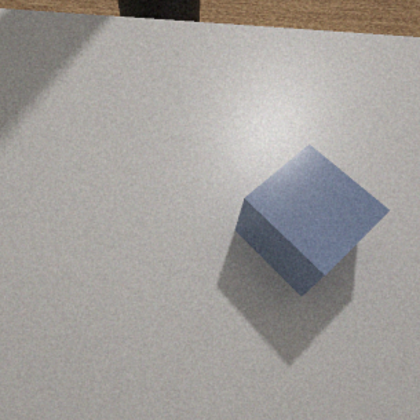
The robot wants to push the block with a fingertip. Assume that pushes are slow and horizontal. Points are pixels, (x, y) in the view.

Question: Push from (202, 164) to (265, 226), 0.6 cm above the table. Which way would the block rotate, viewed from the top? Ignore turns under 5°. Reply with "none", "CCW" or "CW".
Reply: CCW
